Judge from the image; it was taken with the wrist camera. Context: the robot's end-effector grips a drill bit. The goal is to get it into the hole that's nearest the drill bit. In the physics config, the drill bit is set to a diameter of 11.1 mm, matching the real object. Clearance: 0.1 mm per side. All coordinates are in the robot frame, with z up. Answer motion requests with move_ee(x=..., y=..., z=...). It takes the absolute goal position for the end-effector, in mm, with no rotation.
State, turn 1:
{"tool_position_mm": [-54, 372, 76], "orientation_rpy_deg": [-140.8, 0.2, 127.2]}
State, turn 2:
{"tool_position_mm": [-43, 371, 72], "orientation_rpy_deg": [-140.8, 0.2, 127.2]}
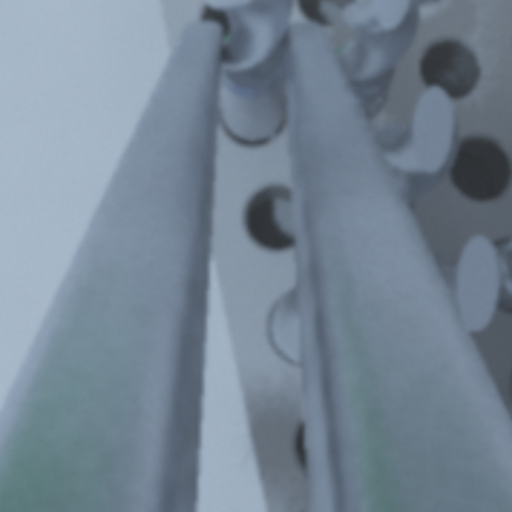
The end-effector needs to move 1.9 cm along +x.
move_ee(x=-24, y=371, z=72)
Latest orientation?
[-140.8, 0.2, 127.2]
